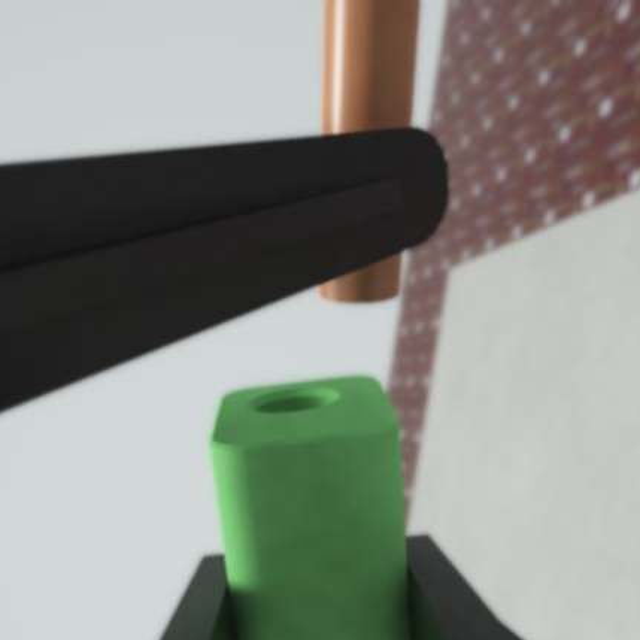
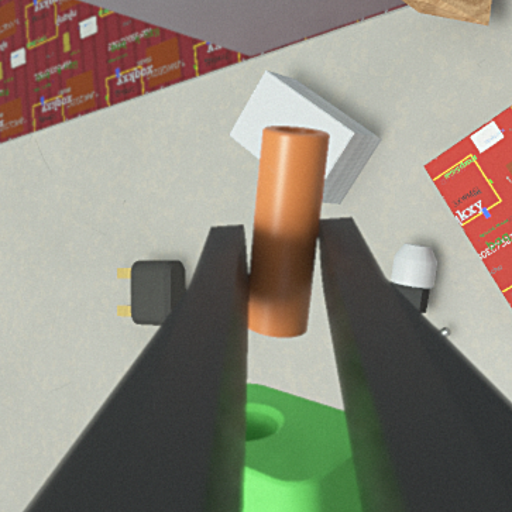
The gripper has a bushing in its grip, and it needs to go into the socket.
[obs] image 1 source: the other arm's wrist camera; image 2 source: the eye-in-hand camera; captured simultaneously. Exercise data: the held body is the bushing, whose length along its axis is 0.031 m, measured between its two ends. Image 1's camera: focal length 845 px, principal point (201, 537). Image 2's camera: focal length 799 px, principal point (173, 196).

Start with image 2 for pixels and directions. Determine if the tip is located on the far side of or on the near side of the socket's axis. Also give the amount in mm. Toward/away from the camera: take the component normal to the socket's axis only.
Far side, 7 mm
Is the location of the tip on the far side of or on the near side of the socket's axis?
Far side
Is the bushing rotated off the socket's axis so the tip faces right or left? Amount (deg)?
Left, 10 degrees
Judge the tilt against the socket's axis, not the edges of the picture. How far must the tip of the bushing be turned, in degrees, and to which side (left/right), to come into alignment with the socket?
10 degrees, right
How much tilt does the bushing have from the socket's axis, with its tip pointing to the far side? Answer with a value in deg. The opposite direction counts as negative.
1
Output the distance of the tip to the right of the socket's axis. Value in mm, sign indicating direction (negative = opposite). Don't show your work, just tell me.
6
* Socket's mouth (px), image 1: (292, 399)
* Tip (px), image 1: (359, 292)
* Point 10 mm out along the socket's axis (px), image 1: (284, 322)
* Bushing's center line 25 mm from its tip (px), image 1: (369, 63)
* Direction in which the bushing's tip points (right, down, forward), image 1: [0.05, 0.85, 0.52]
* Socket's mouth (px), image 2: (244, 421)
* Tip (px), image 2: (275, 325)
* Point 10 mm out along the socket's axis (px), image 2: (239, 360)
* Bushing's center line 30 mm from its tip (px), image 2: (295, 138)
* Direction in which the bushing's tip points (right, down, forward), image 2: [-0.07, 0.97, 0.23]
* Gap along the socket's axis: 12 mm
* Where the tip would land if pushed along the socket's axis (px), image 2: (281, 397)
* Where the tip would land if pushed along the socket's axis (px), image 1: (365, 390)
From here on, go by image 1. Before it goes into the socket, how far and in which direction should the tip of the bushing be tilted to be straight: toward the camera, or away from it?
8° toward the camera
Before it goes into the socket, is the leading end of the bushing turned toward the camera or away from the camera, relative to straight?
away
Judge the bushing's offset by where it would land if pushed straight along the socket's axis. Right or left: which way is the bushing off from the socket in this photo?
It's off to the right.
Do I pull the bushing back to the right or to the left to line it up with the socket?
left
